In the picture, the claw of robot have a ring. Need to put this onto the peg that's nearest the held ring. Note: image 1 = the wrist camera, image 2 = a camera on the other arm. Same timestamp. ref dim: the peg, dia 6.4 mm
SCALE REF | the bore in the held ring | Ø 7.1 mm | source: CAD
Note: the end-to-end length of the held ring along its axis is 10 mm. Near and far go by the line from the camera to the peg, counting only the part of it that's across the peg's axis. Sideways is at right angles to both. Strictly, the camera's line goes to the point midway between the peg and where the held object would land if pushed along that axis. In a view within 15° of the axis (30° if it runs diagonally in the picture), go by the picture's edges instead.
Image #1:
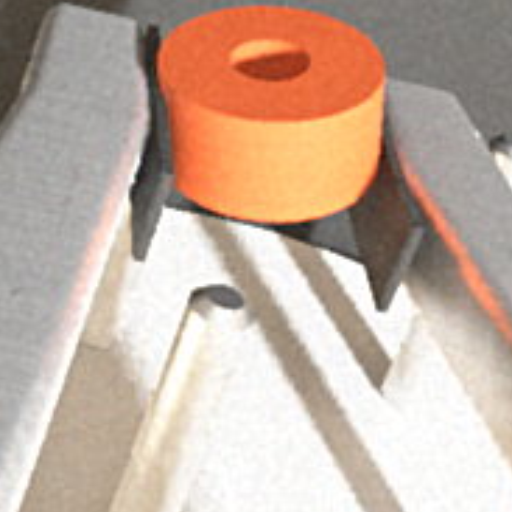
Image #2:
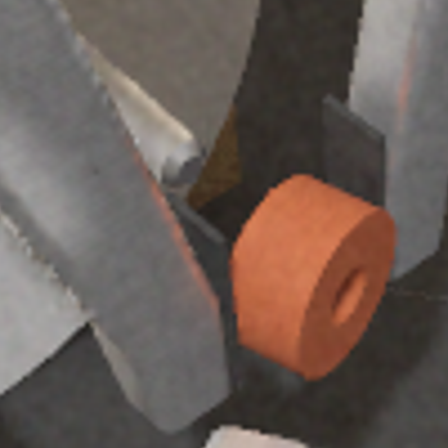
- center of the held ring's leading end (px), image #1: [266, 155]
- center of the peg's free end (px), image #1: [225, 296]
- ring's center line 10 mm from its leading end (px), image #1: [270, 61]
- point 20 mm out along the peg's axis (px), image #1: [292, 117]
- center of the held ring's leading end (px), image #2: [270, 258]
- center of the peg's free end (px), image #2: [190, 170]
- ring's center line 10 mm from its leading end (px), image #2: [347, 295]
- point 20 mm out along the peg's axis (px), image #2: [305, 274]
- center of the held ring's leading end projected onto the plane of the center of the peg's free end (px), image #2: [192, 187]
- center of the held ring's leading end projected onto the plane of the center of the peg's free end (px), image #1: [221, 277]

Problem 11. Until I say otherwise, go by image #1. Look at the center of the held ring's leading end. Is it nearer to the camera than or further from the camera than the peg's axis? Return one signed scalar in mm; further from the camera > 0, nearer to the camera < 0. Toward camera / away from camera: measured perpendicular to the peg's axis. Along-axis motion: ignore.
+3

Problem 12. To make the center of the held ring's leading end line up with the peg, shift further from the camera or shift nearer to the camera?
nearer

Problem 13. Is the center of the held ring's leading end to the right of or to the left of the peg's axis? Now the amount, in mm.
left, 1 mm

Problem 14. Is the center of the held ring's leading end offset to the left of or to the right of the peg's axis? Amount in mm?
left, 1 mm

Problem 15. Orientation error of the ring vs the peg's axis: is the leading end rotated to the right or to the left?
right

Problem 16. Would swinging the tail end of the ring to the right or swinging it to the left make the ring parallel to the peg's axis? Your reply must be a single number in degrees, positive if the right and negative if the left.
+15.0

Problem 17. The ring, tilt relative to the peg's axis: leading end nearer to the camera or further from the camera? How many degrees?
further, 6.9°

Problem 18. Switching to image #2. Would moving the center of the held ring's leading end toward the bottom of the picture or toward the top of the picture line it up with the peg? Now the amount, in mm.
up, 1 mm

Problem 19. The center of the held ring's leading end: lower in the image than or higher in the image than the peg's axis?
lower
